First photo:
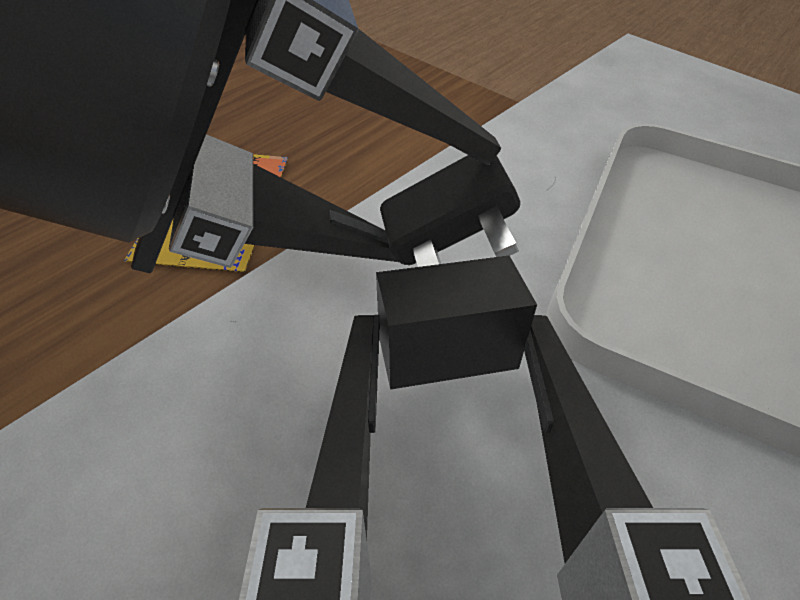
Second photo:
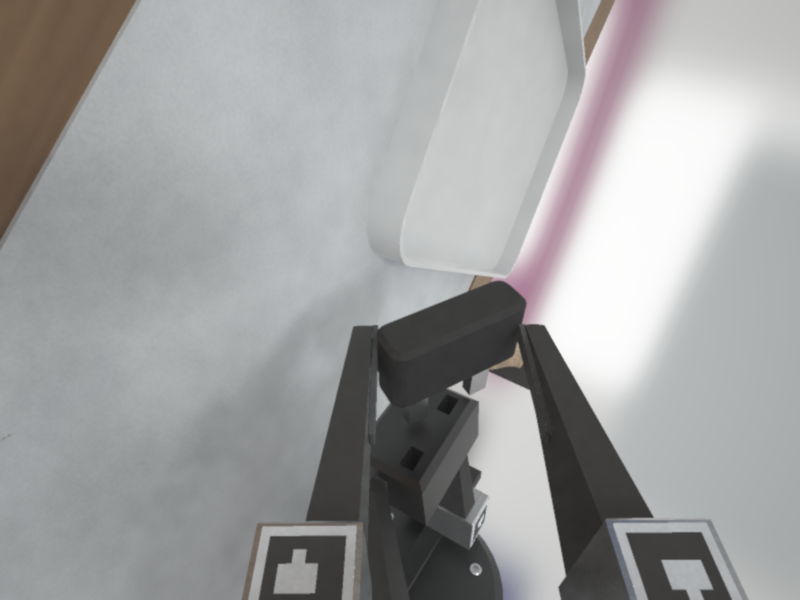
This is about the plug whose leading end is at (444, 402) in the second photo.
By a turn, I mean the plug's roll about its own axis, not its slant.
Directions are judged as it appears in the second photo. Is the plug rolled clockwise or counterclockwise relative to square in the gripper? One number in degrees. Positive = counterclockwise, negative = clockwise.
+29
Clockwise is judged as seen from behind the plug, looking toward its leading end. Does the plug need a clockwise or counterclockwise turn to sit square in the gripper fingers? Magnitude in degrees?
29° clockwise
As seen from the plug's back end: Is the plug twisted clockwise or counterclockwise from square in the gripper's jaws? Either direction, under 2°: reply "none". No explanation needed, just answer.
counterclockwise
